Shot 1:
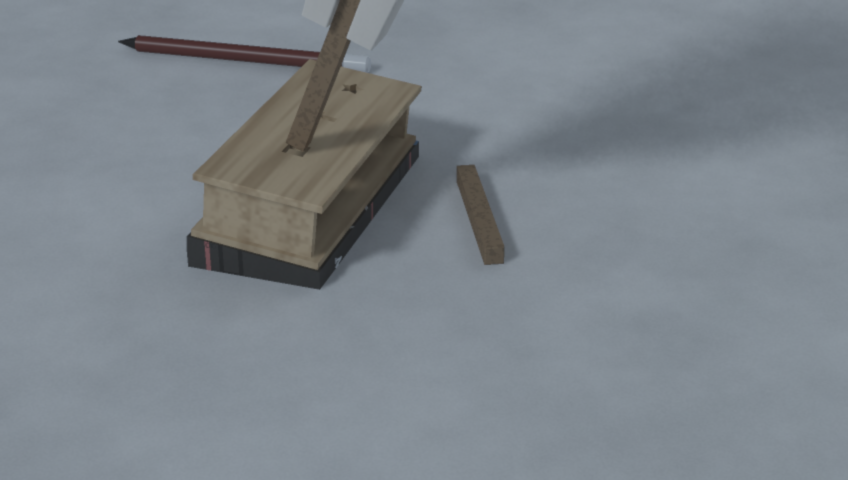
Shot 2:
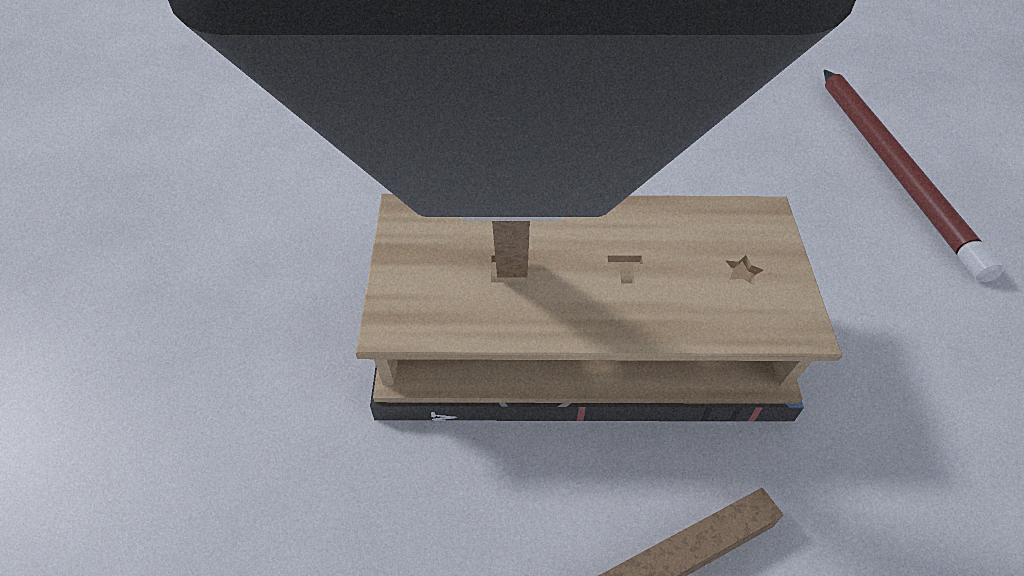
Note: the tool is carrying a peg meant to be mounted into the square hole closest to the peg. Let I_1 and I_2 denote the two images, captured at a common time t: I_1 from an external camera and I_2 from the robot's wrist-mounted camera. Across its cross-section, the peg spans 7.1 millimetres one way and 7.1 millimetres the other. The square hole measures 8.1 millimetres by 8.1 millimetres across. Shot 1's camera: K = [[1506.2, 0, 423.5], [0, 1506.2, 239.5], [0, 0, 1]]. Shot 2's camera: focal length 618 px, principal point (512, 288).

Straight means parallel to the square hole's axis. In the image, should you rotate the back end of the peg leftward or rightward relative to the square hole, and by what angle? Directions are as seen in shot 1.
Leftward, 14°
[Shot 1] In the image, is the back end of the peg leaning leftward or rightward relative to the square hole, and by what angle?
Rightward, 14°
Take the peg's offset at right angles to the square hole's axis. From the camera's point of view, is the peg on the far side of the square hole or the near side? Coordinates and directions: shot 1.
The far side
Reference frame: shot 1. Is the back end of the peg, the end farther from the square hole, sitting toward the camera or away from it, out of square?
Toward the camera
